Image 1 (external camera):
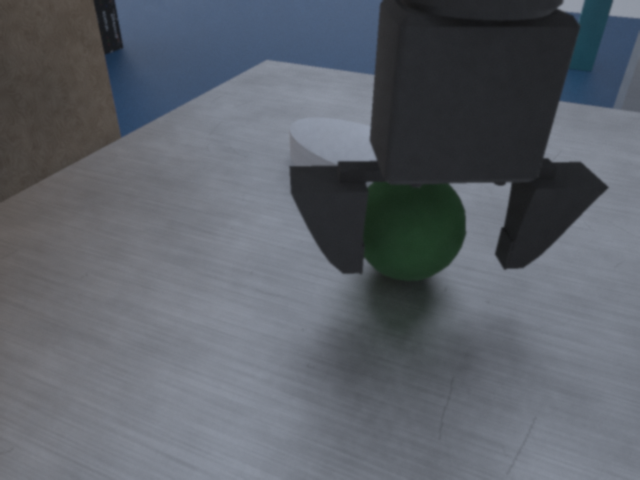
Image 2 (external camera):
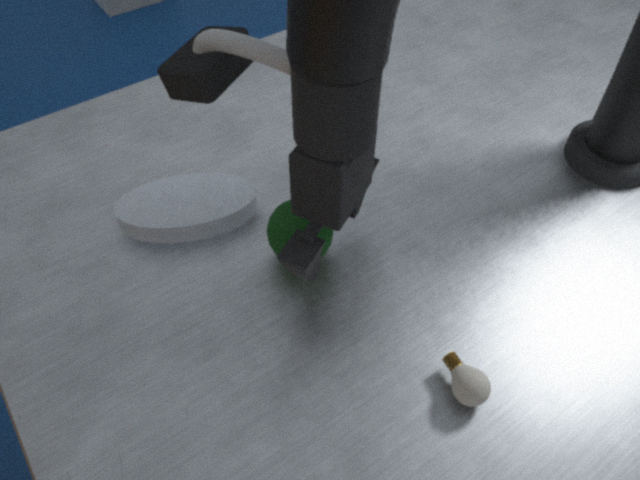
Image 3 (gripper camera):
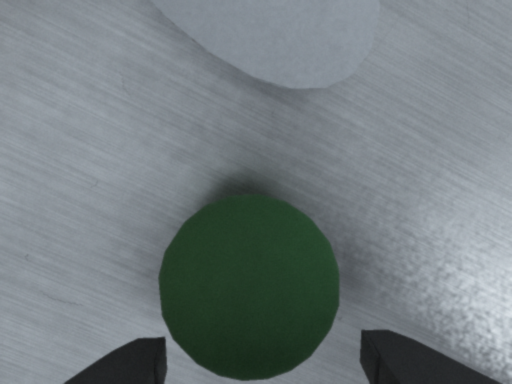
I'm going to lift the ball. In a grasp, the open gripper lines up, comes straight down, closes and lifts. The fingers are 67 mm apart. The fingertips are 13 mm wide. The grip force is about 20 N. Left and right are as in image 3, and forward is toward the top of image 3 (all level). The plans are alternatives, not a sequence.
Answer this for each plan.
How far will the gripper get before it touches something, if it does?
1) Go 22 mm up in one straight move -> All the way
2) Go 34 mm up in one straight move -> All the way
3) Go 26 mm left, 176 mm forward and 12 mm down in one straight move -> About 85 mm
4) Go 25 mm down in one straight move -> About 19 mm
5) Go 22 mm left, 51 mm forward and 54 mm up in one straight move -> All the way
